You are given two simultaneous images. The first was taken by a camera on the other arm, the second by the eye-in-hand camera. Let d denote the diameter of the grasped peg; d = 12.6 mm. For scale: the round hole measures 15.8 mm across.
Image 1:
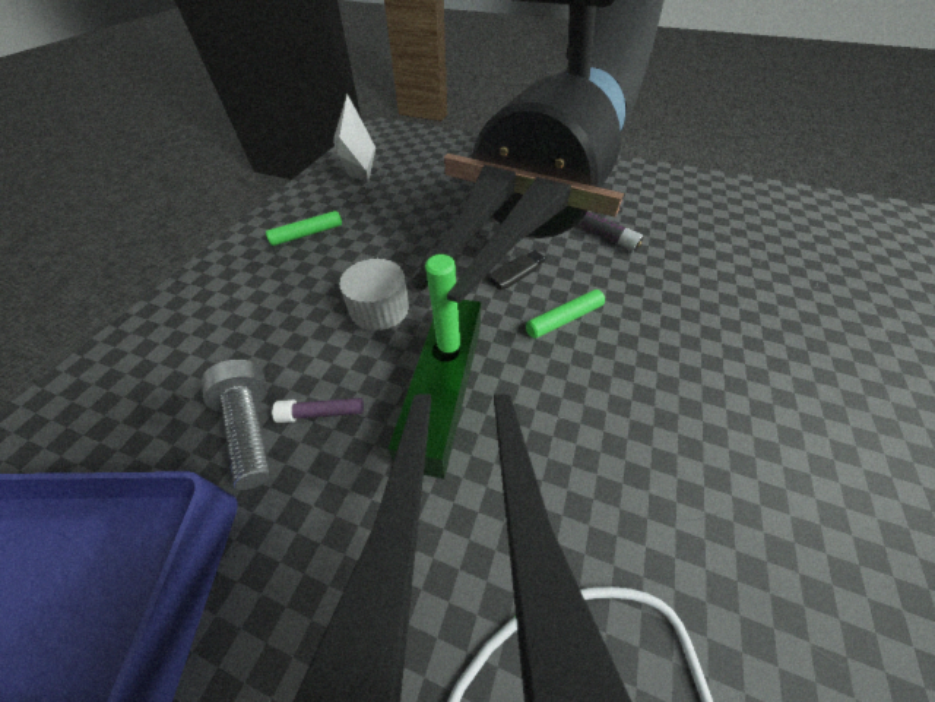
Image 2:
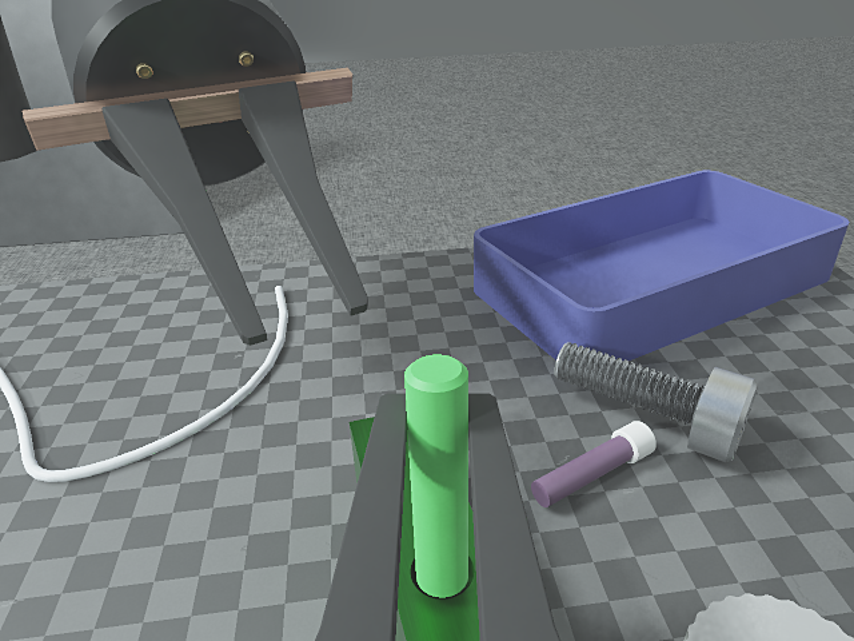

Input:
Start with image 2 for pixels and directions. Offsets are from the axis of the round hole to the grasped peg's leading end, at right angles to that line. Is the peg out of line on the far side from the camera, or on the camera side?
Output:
On the camera side, 3.5 mm.

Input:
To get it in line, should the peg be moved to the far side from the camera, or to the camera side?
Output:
To the far side from the camera, 3.5 mm.

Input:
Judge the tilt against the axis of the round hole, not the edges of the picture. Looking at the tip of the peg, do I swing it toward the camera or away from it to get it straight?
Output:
Away
